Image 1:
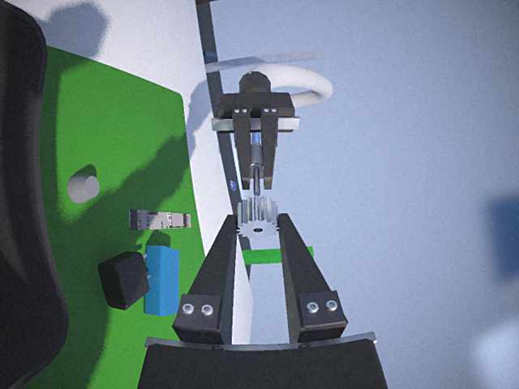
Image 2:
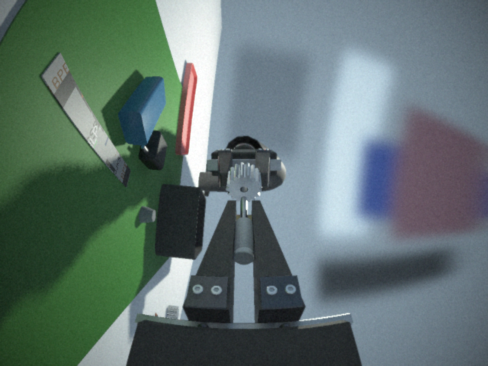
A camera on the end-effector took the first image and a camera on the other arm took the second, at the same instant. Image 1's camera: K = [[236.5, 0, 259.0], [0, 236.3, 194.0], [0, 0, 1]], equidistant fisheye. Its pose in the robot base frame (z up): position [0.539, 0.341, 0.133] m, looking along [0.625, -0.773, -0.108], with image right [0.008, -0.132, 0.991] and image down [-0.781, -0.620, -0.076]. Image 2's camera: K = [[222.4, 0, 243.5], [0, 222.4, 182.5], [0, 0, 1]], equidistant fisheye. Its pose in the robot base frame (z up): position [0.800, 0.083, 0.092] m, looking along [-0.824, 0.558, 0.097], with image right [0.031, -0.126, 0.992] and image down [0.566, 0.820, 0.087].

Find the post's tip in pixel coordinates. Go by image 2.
[243, 198]

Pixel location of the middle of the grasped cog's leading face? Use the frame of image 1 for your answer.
[257, 207]

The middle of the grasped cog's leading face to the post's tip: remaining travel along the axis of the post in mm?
12 mm

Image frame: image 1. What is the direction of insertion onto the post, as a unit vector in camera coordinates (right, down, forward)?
[-0.02, -0.73, 0.69]

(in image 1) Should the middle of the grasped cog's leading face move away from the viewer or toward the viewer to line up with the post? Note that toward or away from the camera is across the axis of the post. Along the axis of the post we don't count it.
toward

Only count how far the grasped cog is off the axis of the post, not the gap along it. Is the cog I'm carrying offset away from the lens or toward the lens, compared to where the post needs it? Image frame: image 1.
It's offset away from the lens.

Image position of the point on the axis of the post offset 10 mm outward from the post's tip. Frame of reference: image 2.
[243, 192]

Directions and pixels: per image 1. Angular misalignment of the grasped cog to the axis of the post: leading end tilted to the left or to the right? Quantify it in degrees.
left, 1°

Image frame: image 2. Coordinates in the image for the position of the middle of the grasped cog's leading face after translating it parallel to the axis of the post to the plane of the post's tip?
[244, 197]

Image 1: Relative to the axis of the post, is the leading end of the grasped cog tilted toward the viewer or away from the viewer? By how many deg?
toward, 8°

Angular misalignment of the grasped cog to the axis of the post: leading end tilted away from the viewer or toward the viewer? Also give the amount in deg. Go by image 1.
toward, 8°

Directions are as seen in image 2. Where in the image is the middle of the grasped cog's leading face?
[244, 189]

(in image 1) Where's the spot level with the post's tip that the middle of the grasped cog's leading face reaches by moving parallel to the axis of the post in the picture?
[257, 195]

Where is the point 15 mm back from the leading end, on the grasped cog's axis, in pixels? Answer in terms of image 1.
[257, 224]

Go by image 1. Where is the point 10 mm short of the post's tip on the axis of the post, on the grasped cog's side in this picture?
[257, 203]

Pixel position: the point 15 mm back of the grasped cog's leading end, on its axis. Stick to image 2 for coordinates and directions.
[244, 179]

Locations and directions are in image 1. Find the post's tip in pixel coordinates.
[257, 194]
